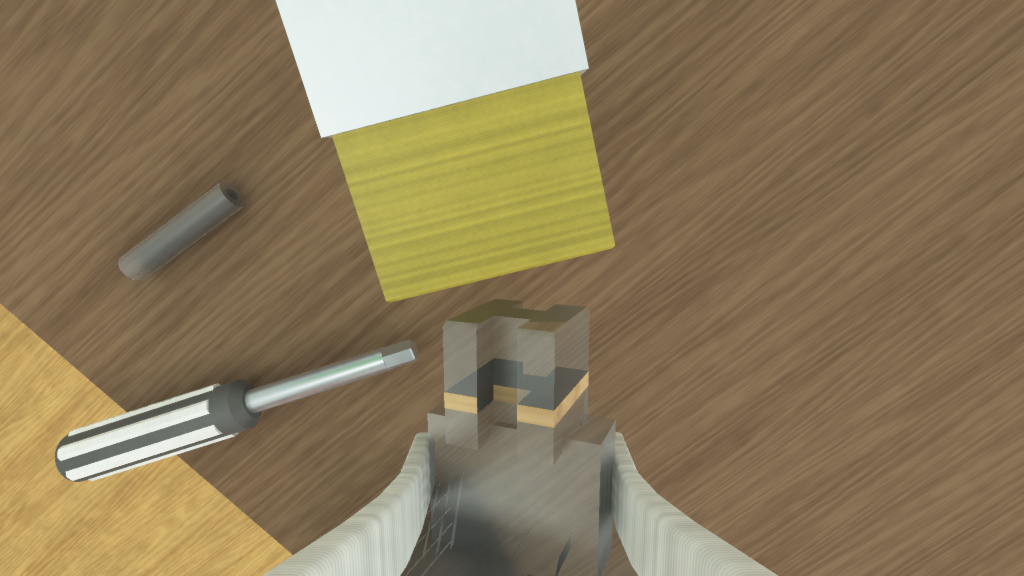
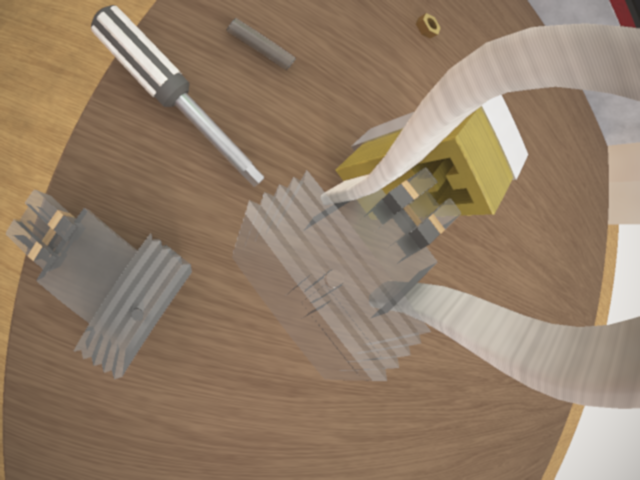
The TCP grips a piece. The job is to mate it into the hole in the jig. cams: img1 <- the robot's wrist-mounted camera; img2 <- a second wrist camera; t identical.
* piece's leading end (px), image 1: (520,313)
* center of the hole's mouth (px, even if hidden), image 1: (504,251)
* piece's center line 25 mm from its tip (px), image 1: (520,430)
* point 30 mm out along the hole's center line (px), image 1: (540,389)
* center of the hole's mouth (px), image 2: (441,183)
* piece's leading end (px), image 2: (428,202)
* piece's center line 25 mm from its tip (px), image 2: (392,231)
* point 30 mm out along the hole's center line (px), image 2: (406,230)
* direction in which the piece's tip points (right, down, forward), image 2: [0.72, -0.49, 0.49]
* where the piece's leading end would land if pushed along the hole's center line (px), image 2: (441,183)
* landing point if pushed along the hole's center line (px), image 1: (504,252)

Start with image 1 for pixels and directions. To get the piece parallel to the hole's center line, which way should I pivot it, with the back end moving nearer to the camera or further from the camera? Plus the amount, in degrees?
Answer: 3.9° further

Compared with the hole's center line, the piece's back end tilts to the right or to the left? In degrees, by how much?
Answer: 14.2° left

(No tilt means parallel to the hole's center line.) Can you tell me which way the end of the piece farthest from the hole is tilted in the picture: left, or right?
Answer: Left

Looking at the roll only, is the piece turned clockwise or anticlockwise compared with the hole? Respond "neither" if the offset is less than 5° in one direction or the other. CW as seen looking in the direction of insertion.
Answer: anticlockwise

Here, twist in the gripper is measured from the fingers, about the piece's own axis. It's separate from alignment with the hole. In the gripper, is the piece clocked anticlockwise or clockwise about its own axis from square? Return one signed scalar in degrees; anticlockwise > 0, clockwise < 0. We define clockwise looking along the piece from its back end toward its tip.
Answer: +23.0
